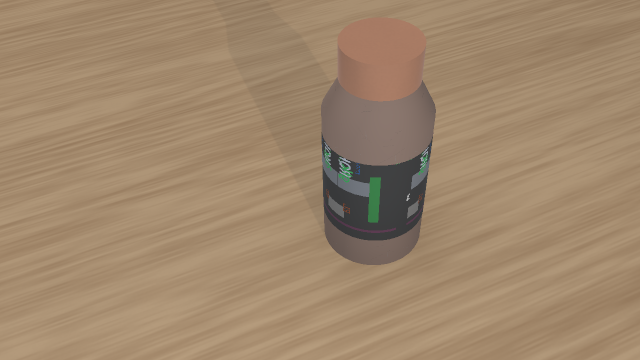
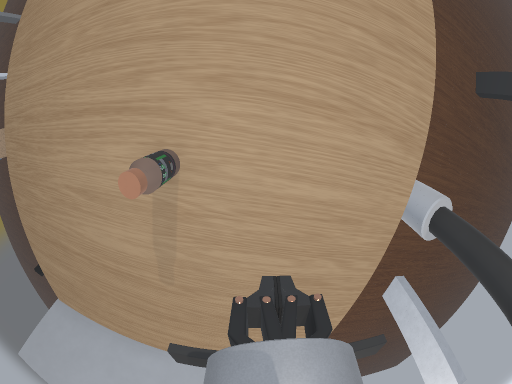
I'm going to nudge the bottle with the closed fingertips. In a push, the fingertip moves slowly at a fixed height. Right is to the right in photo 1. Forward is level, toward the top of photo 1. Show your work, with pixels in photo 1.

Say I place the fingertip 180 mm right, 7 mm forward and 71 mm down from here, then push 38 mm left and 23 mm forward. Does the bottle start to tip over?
Center of mass: (375, 155)
Path: (511, 116) to (379, 75)
The push is 76 mm up, and the edge of the base is 20 mm past the center of mass.
Tipping takes table friction over about 0.3, and most tables have more.
Answer: Yes.
